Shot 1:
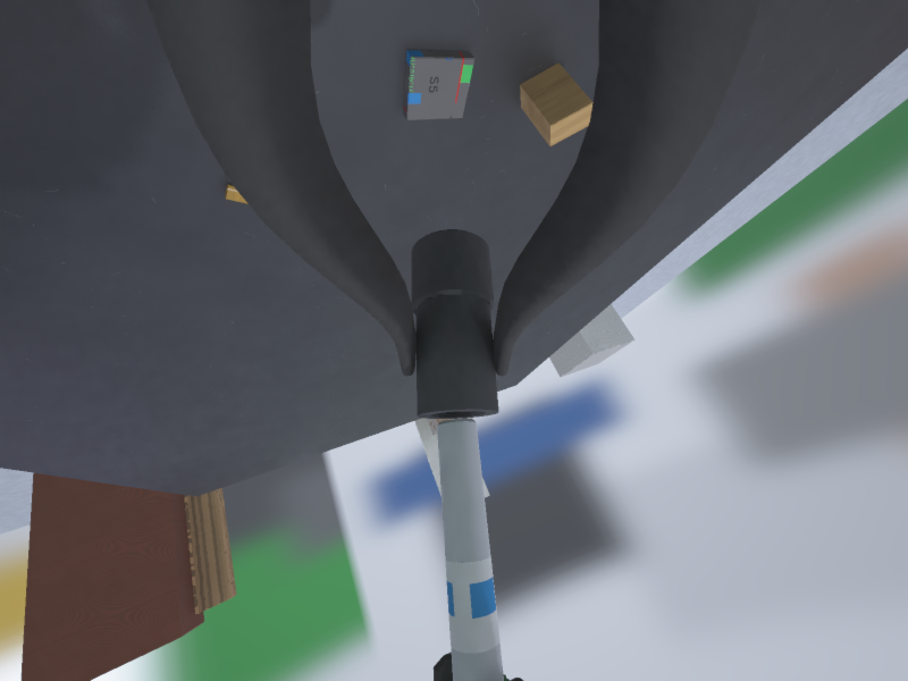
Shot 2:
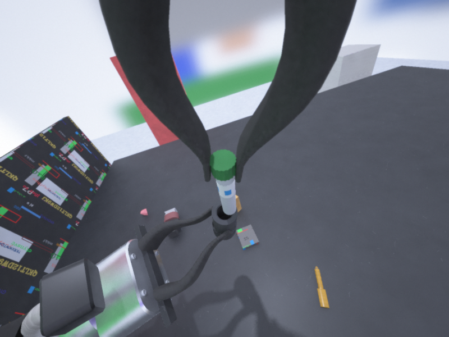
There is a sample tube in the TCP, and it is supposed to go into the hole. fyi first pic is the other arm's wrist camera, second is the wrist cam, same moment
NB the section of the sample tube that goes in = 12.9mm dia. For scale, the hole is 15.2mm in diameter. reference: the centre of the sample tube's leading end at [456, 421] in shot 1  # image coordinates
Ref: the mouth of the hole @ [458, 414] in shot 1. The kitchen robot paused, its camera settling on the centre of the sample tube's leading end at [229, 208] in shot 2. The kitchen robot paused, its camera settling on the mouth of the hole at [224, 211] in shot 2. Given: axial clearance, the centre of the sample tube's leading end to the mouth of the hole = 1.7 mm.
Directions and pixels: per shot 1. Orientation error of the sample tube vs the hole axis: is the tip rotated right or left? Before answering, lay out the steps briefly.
Tip at [456, 421]
50 mm back along its center line: [472, 608]
If it were straight, that would be at [464, 604]
The difference has a component of 7.3 px right
At about 3.64 px/mm, that's 7.3 / 3.64 = 2.0 mm
Its tail end leans asin(2.0 / 50) = 2° that way, so its tip points left
Answer: left
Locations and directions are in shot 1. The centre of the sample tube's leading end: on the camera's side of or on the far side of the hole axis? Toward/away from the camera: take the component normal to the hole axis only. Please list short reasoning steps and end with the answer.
Shot 1: tip at [456, 421], hole at [458, 414]
Shot 2: tip at [229, 208], hole at [224, 211]
Let g be the gap along the axis, d the offset away from shot 1's camera, and s the offset to the right in shot 1
s ≈ -0.6 mm
In shot 1 it looks 2.3 mm out along the axis: 0.99 g + 0.1 d = 2.3
In shot 2 it looks 4.9 mm across the axis (right is positive): 0.84 d - 0.54 s = 4.9
Solving: g = 1.8 mm, d = 5.4 mm
Answer: far side
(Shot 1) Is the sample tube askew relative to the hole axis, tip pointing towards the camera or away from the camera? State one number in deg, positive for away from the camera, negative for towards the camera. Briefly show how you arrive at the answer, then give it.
Tip at [456, 421]
50 mm back along its center line: [472, 608]
If it were straight, that would be at [464, 604]
The difference has a component of 5.8 px towards the camera
At about 1.63 px/mm, that's 5.8 / 1.63 = 3.6 mm
Its tail end leans asin(3.6 / 50) = 4° that way, so its tip points away from the camera
Answer: +4
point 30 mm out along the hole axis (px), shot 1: [463, 521]
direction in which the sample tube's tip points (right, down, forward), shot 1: [-0.08, -0.92, 0.37]
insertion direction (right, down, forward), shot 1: [-0.05, -0.95, 0.30]
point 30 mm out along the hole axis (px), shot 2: [224, 198]
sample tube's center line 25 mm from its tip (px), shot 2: [228, 197]
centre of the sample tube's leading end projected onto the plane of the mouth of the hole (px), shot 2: [229, 209]
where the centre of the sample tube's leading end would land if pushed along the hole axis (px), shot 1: [456, 416]
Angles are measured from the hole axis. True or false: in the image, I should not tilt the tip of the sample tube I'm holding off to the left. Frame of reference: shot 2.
False
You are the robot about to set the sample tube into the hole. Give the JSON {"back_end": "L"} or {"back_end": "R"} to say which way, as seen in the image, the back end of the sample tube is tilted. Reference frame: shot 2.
{"back_end": "L"}
